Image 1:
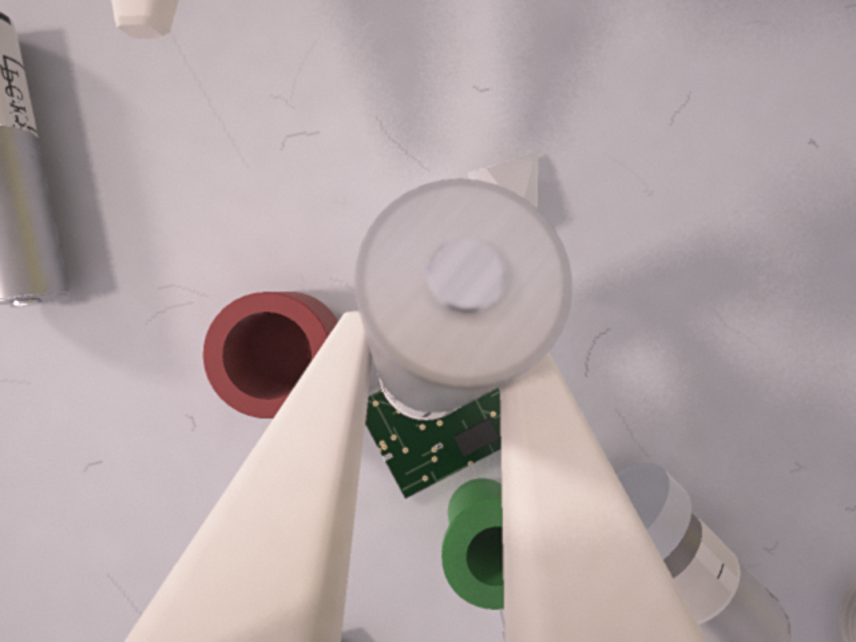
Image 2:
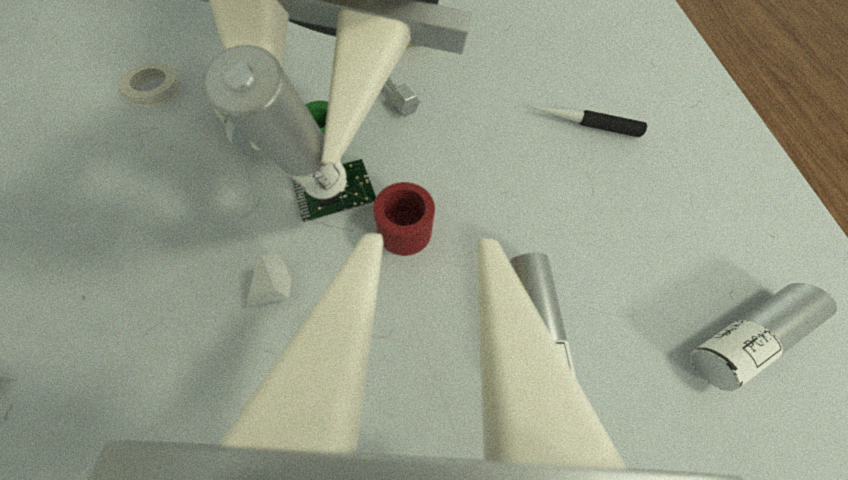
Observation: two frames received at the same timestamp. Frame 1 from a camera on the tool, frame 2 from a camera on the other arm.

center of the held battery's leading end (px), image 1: (425, 373)
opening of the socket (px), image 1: (267, 355)
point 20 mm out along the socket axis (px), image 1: (239, 369)
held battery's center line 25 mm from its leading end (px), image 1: (433, 353)
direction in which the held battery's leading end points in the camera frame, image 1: [-0.05, 0.21, 0.98]
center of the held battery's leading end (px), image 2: (325, 179)
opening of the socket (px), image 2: (404, 207)
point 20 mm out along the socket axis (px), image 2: (403, 180)
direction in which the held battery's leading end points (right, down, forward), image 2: [0.00, 0.18, 0.98]
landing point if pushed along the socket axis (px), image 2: (330, 193)
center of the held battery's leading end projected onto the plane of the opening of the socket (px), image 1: (423, 365)
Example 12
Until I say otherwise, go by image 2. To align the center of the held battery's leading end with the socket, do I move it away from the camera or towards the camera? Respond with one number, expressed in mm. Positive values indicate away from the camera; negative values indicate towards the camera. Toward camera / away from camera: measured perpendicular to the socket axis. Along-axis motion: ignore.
-13.9
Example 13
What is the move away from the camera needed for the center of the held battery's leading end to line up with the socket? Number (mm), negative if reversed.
-13.9
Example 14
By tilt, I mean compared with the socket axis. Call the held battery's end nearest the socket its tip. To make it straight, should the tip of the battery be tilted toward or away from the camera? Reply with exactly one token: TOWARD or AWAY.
TOWARD
